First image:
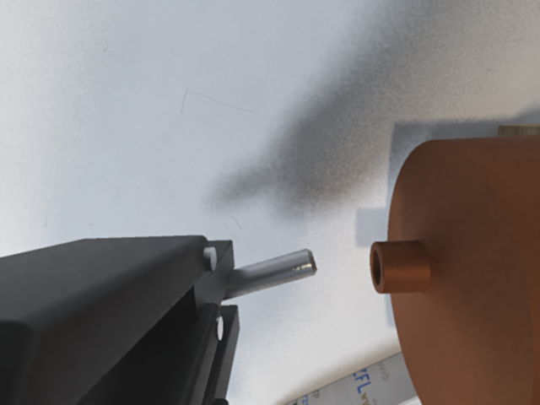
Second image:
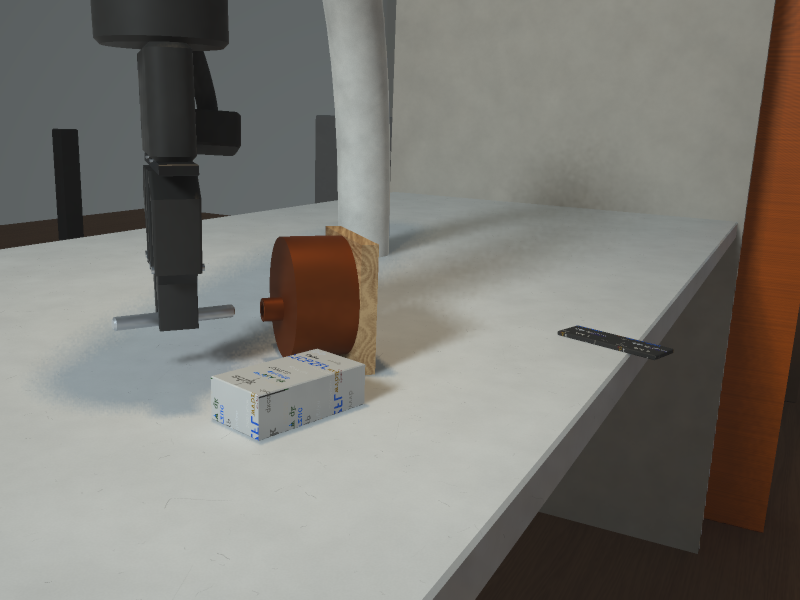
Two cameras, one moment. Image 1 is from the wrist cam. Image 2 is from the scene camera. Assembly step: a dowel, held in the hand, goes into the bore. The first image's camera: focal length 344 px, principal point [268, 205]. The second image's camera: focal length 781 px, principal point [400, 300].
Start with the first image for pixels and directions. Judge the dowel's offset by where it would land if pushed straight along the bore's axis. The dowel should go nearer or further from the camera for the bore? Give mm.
Further, 1.1 mm.
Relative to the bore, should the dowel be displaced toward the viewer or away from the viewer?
Away from the viewer
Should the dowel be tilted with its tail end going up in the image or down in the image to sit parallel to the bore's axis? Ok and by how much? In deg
Up, 14 degrees
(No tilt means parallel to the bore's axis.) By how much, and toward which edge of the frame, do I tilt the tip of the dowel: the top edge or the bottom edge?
14° toward the bottom edge
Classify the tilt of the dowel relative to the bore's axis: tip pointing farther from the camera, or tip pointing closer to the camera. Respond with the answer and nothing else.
Closer
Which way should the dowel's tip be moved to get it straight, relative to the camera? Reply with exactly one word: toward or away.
away
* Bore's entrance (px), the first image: [375, 267]
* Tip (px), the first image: [314, 260]
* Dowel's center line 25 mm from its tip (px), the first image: [237, 282]
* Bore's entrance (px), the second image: [262, 309]
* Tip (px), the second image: [233, 310]
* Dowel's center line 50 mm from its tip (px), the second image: [157, 319]
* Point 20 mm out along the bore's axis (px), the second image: [231, 311]
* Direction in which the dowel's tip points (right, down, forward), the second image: [0.81, -0.10, 0.58]
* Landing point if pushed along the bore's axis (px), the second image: [261, 309]
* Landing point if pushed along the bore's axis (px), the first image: [375, 258]
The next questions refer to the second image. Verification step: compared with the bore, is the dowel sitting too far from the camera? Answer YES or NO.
YES
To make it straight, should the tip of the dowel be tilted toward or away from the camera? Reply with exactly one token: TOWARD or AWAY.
TOWARD
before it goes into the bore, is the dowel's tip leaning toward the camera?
no
